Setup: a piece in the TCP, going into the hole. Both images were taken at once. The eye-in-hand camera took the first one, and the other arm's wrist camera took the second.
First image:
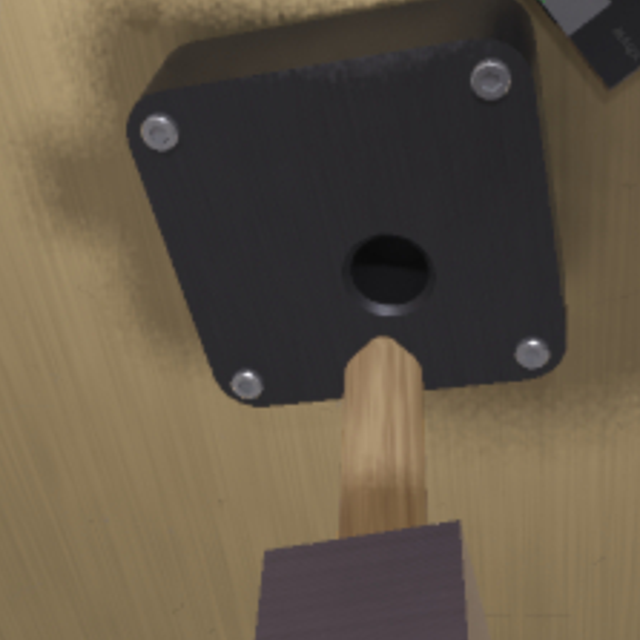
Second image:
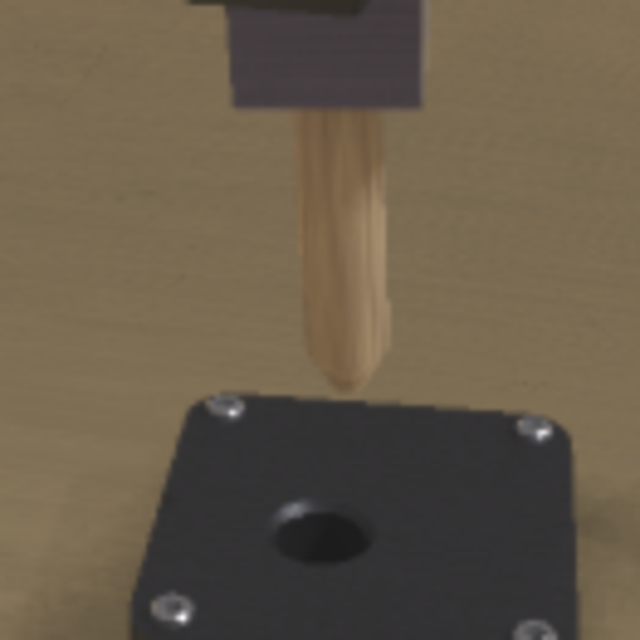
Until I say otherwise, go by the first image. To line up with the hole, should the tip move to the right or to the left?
Left

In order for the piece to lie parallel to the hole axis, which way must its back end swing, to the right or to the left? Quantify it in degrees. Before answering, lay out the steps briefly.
Tip at [383, 348]
30 mm back along its center line: [383, 512]
If it were straight, that would be at [354, 504]
The difference has a component of 29.9 px to the right
At about 9.06 px/mm, that's 29.9 / 9.06 = 3.3 mm
Its back end leans asin(3.3 / 30) = 6° that way, so its tip points to the left
Answer: 6° left

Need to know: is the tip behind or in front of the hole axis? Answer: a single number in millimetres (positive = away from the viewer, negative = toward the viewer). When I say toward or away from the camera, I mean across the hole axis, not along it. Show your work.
The first image: tip at [383, 348], hole at [388, 276]
The second image: tip at [348, 384], hole at [320, 531]
Let g be the gap along the axis, d the offset away from the first image's camera, and s the offset to the right in the first image
s ≈ 1.2 mm
In the first image it looks 9.4 mm out along the axis: 0.53 g + 0.85 d - 0.01 s = 9.4
In the second image it looks 17.7 mm out along the axis: 0.81 g + 0.25 d - 0.53 s = 17.7
Solving: g = 23.8 mm, d = -3.8 mm
Answer: -3.8

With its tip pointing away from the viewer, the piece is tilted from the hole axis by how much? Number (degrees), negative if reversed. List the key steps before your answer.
Tip at [383, 348]
30 mm back along its center line: [383, 512]
If it were straight, that would be at [354, 504]
The difference has a component of 3.9 px away from the viewer
At about 6.58 px/mm, that's 3.9 / 6.58 = 0.6 mm
Its back end leans asin(0.6 / 30) = 1° that way, so its tip points toward the viewer
Answer: -1
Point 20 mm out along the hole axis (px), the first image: [373, 353]
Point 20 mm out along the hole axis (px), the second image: [323, 399]
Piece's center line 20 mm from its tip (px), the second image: [342, 243]
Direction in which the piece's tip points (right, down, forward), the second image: [0.01, 0.76, 0.65]
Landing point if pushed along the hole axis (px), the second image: [343, 544]
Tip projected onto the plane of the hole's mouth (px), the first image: [400, 255]

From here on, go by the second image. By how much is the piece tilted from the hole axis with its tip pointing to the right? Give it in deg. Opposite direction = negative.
4

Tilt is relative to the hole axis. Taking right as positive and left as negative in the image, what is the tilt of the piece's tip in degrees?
4°
